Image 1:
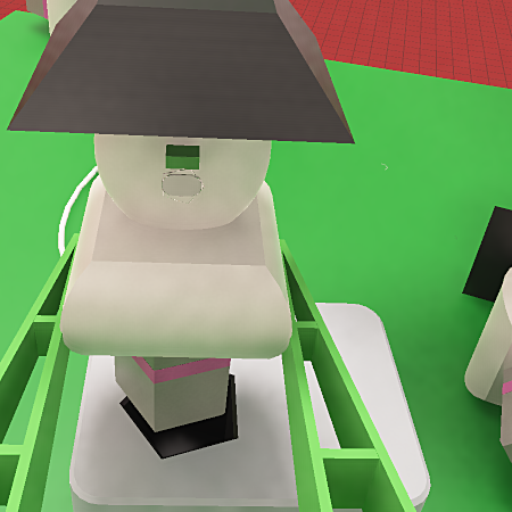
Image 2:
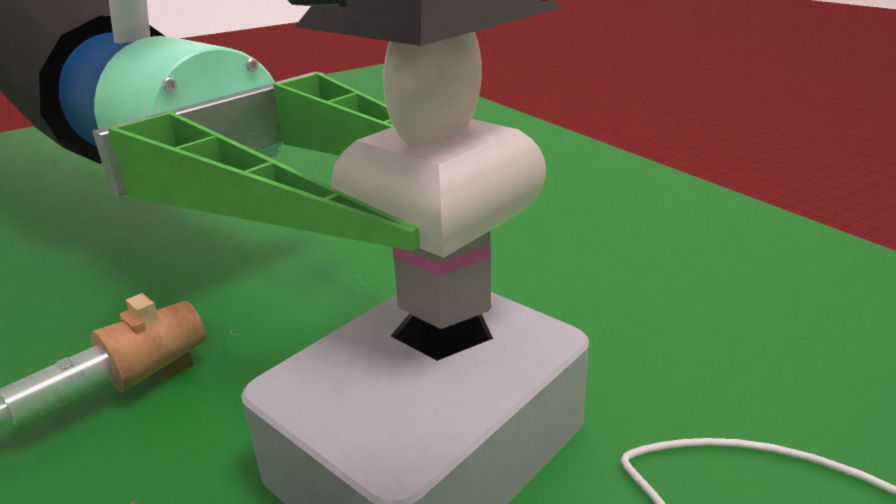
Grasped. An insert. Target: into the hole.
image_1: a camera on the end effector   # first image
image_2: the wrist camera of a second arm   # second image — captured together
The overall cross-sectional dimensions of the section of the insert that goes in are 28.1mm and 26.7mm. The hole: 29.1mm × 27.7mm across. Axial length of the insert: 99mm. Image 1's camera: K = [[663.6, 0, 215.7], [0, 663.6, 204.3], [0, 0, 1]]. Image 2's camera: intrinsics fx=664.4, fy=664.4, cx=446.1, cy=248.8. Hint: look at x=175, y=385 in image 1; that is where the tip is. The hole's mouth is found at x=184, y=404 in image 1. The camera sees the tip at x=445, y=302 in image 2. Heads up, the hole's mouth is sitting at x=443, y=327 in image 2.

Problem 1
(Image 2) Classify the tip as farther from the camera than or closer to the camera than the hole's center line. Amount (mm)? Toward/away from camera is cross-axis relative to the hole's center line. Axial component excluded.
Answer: farther, 2 mm
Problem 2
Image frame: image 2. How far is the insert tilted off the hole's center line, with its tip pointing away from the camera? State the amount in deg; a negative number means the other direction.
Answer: 0
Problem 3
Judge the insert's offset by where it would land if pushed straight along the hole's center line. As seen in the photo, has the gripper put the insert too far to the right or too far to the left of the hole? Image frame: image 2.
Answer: It has put it too far to the right.
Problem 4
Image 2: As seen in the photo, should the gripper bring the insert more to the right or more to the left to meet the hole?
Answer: It should bring it more to the left.
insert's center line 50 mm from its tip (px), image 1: x=180, y=227
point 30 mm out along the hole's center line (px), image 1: x=188, y=322
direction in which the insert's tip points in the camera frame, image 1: [-0.06, 0.81, 0.59]
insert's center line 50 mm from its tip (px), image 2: x=438, y=146
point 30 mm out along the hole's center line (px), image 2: x=438, y=241
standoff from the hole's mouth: 8 mm
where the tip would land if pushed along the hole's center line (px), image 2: x=447, y=323
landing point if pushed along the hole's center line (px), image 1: x=174, y=405
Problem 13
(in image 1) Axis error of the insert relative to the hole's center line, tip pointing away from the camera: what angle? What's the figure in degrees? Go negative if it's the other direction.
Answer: 0
